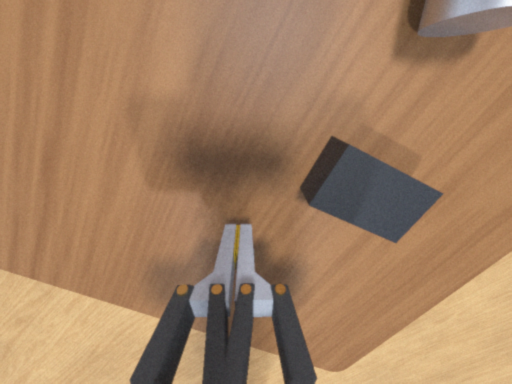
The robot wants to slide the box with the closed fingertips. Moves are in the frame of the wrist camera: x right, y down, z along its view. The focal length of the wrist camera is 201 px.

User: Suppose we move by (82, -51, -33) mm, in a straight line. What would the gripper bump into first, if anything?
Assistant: The box
